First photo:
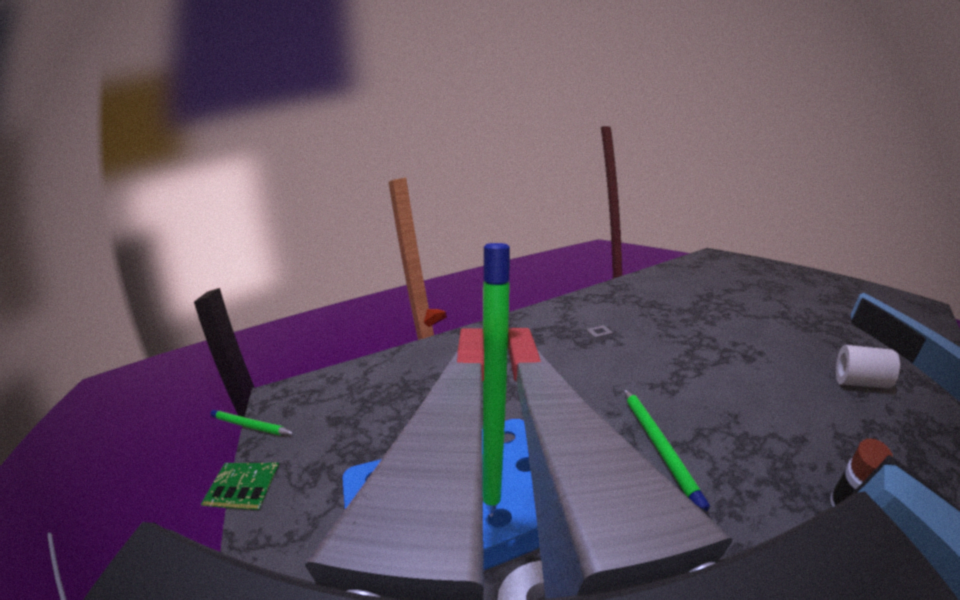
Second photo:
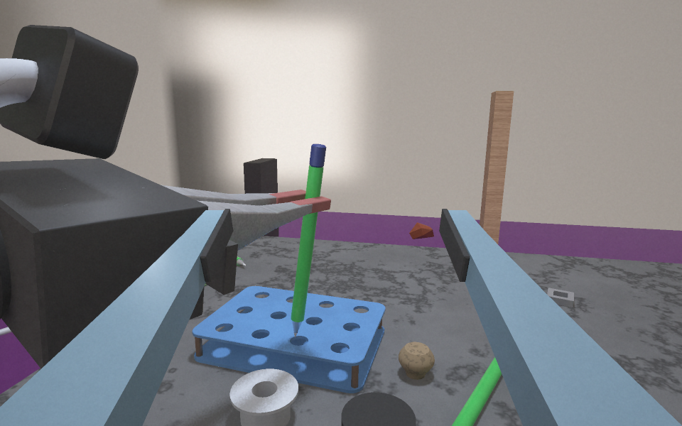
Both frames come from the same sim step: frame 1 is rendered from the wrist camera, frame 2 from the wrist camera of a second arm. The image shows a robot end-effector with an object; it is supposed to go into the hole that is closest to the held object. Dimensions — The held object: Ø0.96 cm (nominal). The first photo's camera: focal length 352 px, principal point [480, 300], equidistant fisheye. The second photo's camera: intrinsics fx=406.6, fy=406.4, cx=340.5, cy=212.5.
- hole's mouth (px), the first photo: [499, 517]
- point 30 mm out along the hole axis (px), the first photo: [493, 482]

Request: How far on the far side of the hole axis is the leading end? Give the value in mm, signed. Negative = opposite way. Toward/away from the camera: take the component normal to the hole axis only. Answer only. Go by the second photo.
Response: 3.4
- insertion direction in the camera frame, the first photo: [0.13, 0.94, 0.31]

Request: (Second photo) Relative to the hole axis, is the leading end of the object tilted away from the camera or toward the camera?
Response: away
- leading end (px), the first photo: [491, 516]
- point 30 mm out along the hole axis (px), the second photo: [298, 302]

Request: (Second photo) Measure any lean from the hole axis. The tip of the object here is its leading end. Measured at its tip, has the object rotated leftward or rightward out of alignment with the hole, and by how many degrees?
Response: Leftward, 7°

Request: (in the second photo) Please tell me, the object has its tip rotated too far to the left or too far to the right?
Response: Too far to the left.
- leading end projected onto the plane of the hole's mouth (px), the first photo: [491, 517]
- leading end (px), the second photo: [295, 336]
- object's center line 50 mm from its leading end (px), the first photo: [493, 448]
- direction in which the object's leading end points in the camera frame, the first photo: [0.00, 0.96, 0.28]
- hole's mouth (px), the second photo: [299, 340]
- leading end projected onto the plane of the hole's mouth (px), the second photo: [295, 338]

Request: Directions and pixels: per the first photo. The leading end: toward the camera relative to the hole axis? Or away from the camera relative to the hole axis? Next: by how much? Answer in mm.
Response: away, 1.0 mm

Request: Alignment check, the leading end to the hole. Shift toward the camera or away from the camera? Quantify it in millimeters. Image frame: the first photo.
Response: toward, 1.0 mm
